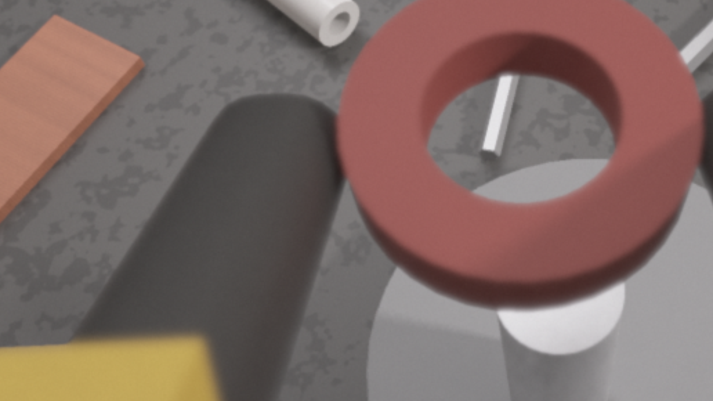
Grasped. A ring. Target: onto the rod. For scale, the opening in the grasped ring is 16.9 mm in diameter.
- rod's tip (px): (559, 290)
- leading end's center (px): (521, 153)
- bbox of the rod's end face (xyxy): [494, 232, 624, 353]
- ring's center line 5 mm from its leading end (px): (521, 123)
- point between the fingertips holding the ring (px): (521, 134)
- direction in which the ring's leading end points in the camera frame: [-0.04, 0.49, 0.87]
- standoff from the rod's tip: 35 mm
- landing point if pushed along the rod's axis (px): (531, 299)
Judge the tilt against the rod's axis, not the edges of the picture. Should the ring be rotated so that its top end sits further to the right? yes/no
no
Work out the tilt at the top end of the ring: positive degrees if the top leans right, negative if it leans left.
+2°
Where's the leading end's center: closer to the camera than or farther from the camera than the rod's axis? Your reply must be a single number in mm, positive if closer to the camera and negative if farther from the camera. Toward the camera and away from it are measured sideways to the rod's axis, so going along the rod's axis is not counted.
+1
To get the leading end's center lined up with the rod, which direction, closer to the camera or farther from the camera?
farther
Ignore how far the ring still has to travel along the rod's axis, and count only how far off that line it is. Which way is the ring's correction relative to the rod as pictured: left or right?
Right
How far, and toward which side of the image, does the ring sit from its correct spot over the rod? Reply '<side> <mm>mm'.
left 3mm
